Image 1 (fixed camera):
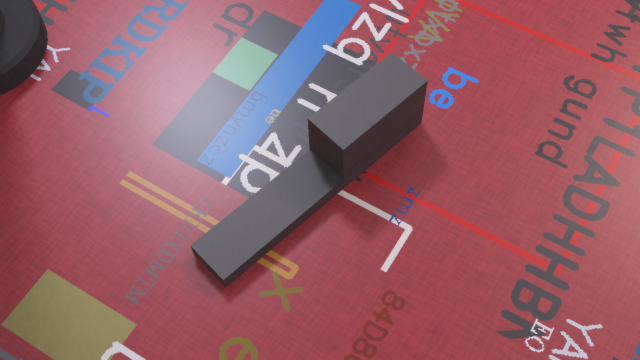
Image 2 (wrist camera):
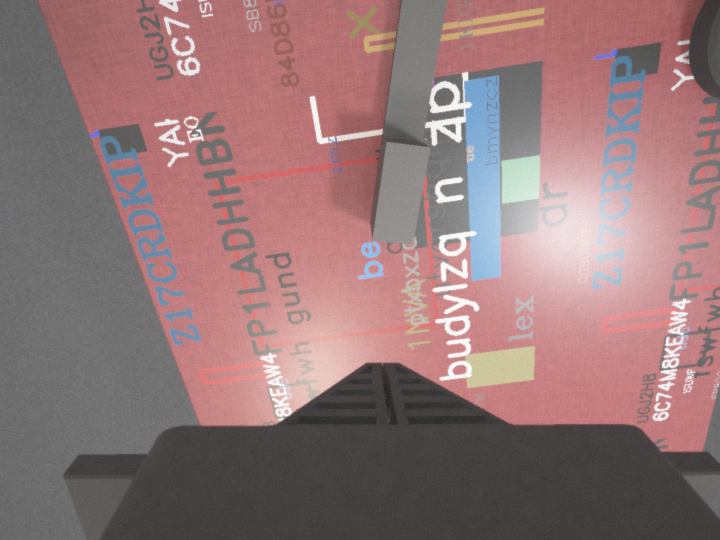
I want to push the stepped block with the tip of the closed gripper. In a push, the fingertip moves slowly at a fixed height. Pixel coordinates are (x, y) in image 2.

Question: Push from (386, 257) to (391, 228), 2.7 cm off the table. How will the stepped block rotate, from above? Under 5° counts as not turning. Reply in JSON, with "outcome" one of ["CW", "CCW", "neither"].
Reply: {"outcome": "neither"}
